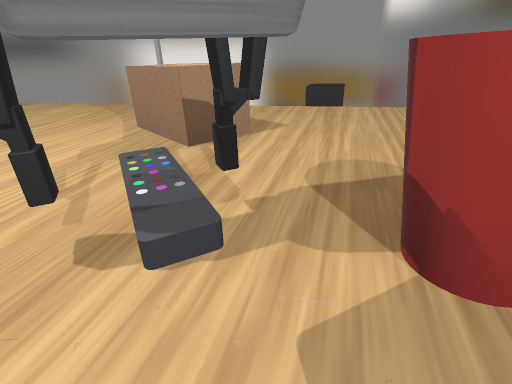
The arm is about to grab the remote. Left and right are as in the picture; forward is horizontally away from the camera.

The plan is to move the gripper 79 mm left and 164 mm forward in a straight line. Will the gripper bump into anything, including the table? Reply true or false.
true
